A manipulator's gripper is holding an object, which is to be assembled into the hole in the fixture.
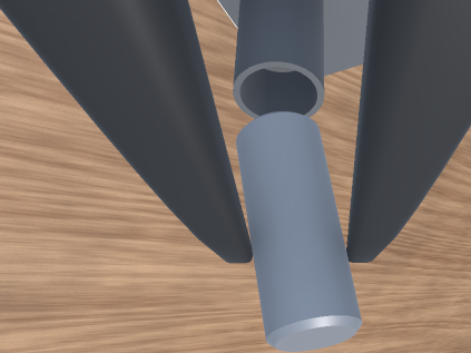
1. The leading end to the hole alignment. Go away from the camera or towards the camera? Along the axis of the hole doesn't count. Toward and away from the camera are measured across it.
away

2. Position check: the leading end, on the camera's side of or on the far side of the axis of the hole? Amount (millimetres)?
camera's side, 9.2 mm

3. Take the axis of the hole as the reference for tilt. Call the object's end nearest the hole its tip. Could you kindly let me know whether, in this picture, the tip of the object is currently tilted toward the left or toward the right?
The tip is tilted toward the left.

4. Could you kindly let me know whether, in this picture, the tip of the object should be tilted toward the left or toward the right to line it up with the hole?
The tip should be tilted toward the right.
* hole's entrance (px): (278, 95)
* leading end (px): (277, 134)
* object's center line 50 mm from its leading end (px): (304, 281)
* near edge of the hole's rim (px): (279, 67)
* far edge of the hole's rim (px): (278, 120)
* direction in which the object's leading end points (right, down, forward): [-0.19, -0.91, 0.37]
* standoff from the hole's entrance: 23.6 mm
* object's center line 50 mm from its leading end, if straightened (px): (272, 281)
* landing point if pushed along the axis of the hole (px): (279, 76)
